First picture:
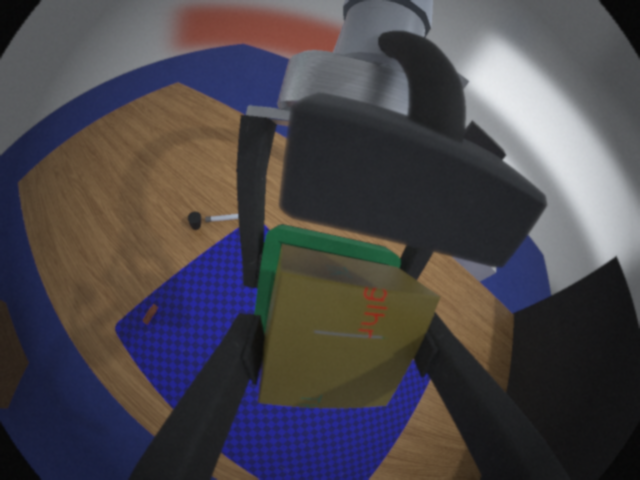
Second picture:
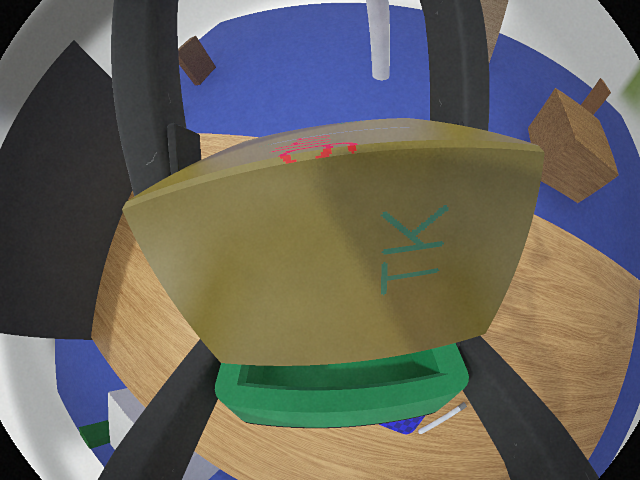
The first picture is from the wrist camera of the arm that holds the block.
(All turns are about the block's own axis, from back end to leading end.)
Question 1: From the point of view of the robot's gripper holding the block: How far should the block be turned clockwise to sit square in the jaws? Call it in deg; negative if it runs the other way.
-14

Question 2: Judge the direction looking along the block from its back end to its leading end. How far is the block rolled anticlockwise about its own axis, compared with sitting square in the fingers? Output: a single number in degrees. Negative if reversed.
-14

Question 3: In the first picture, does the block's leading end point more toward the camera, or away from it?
Away

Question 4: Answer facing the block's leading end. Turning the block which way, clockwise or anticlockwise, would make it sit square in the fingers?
Clockwise
